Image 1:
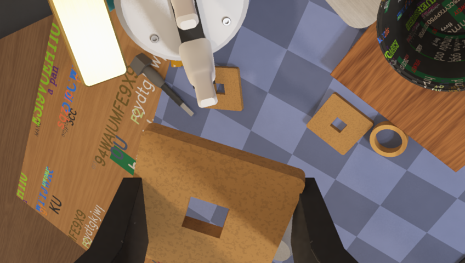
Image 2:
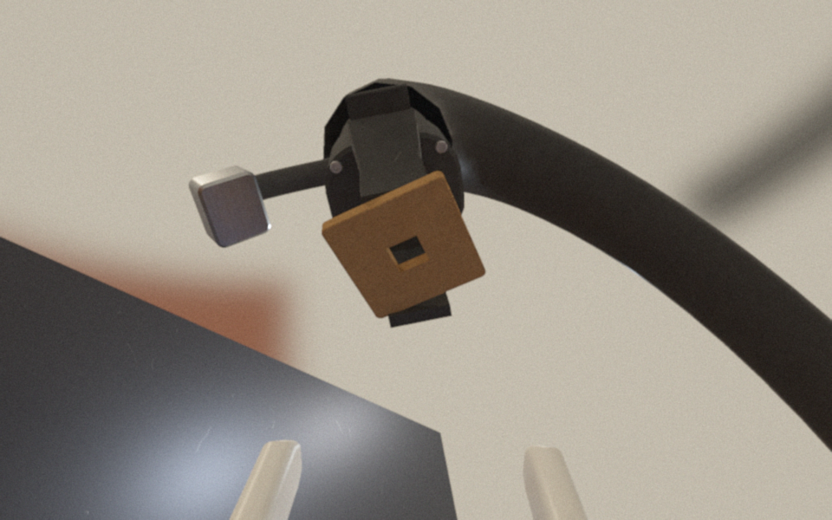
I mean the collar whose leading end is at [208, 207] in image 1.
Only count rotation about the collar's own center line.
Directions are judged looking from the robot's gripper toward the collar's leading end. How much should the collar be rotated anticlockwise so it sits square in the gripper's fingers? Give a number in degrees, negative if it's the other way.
15
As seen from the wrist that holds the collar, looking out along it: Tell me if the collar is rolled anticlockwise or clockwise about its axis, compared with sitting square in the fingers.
clockwise
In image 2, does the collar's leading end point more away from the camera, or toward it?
toward
